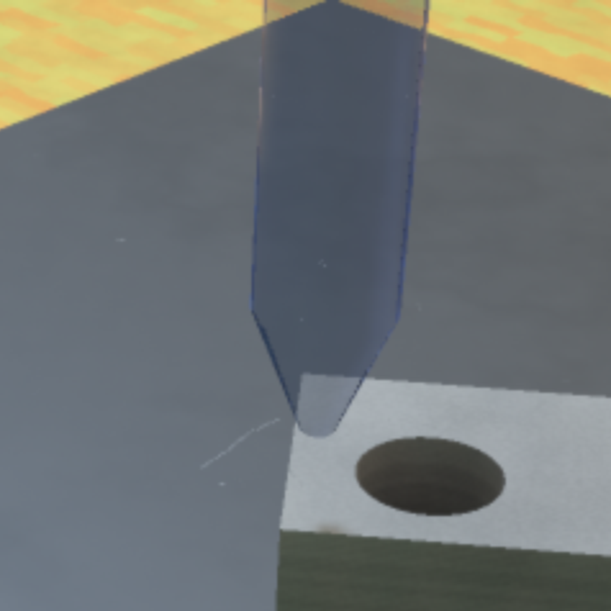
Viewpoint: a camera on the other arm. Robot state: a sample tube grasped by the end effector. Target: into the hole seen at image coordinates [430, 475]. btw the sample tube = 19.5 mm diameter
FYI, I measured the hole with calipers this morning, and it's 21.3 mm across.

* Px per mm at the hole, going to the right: 7.1
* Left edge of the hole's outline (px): (355, 469)
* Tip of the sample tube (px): (317, 428)
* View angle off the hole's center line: 60 degrees
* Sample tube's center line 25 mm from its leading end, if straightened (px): (328, 251)
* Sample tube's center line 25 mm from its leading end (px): (329, 253)
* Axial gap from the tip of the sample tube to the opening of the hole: 11.2 mm
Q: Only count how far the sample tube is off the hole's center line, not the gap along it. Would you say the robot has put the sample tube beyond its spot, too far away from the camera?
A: No
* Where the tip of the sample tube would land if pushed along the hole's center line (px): (312, 500)
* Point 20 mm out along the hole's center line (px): (444, 344)
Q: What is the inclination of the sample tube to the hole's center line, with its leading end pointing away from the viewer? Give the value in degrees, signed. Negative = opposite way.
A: 1
